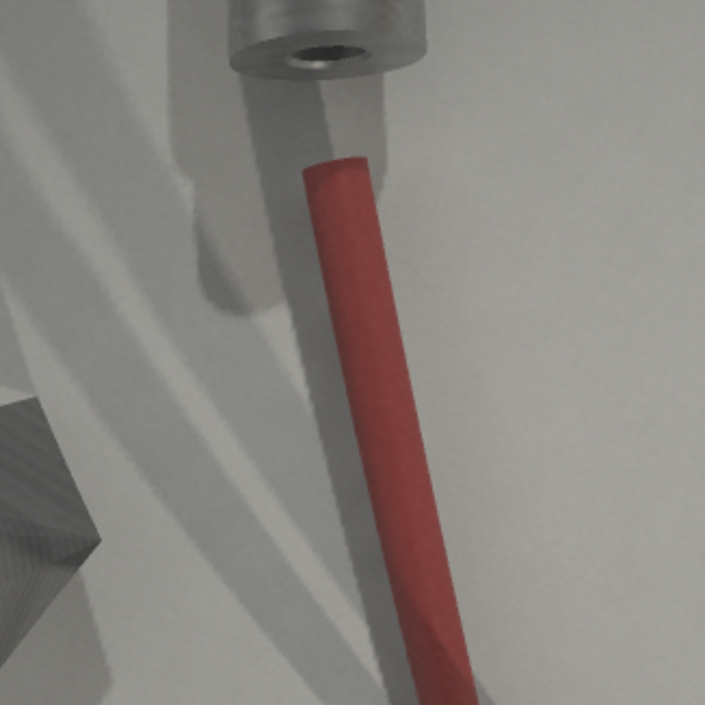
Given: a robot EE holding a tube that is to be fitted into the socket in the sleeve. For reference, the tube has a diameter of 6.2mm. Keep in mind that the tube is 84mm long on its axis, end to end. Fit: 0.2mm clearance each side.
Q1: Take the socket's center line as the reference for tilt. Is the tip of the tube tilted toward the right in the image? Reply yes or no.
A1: no

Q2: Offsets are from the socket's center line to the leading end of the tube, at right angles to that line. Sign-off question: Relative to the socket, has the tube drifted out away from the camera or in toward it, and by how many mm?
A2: Out away from the camera, 5.4 mm

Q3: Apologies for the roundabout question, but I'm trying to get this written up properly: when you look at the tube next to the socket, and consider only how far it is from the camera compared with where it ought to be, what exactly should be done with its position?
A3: Move it closer to the camera
